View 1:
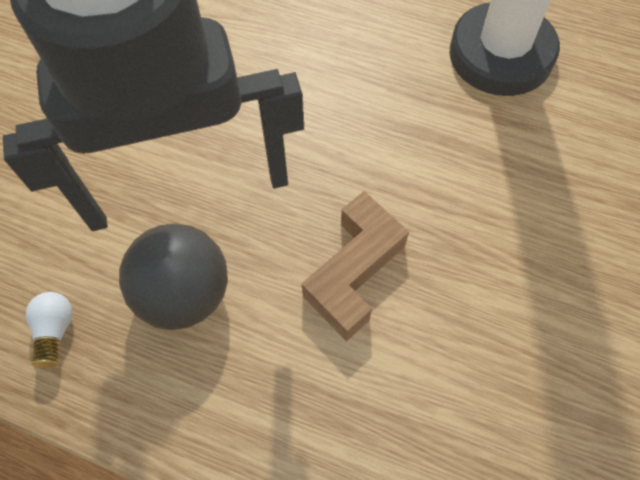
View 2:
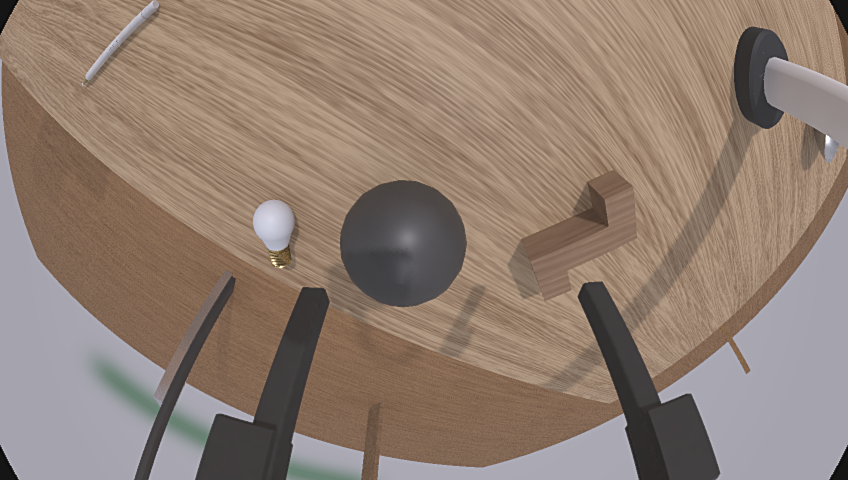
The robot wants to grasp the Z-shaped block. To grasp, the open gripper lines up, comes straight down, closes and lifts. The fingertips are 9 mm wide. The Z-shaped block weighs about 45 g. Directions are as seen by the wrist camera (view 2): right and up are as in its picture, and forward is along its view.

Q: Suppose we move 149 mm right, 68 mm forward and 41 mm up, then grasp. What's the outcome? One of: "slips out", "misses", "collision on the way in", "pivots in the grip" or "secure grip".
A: secure grip

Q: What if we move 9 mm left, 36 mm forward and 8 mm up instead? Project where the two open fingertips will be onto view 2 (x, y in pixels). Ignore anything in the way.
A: (332, 266) and (529, 264)
